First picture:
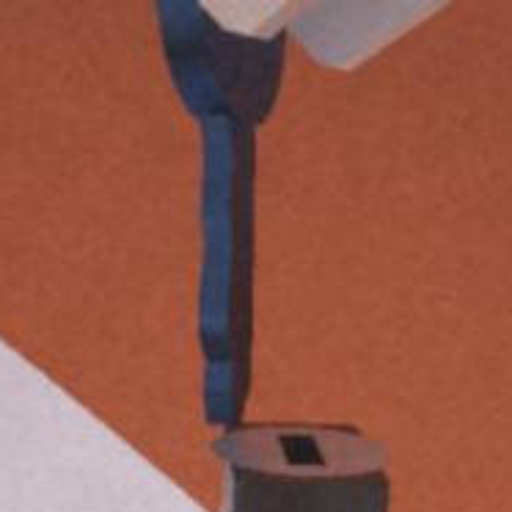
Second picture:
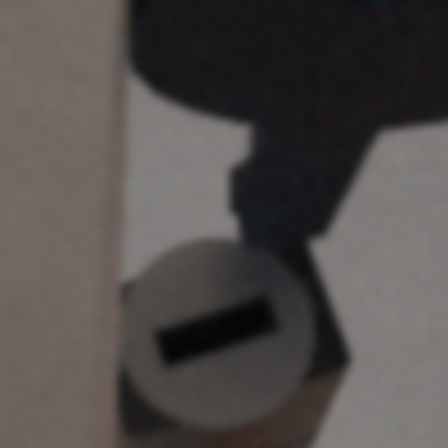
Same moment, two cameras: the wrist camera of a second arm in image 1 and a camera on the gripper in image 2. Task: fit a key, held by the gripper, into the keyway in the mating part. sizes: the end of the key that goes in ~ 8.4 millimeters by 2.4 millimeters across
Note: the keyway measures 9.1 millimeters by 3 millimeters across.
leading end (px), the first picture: (223, 423)
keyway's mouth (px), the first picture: (300, 449)
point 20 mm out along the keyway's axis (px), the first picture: (310, 198)
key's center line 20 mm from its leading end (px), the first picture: (226, 185)
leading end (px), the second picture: (262, 232)
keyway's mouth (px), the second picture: (216, 331)
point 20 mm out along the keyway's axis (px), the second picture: (225, 256)
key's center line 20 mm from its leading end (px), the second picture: (303, 135)
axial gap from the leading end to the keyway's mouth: 0.7 mm
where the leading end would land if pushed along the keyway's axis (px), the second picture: (262, 235)
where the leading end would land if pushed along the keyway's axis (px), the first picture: (223, 430)
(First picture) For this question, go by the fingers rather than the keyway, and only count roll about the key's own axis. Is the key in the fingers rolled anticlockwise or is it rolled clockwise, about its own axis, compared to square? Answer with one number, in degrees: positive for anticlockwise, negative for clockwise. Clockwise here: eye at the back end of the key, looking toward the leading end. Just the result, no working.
0
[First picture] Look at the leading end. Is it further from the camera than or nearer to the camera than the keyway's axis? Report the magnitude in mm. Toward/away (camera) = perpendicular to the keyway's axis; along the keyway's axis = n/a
5.1 mm further
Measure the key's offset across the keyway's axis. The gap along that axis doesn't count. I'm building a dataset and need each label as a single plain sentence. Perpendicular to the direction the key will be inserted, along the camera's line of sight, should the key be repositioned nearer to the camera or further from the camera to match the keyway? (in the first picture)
It should be repositioned nearer to the camera.
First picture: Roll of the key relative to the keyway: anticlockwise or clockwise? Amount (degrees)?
19 degrees clockwise
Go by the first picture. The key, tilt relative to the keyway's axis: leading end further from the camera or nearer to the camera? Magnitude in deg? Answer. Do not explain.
5 degrees nearer
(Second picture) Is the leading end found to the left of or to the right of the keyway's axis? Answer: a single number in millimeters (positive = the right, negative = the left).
+2.2
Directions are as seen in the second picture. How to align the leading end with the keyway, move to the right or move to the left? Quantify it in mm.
2.2 mm left
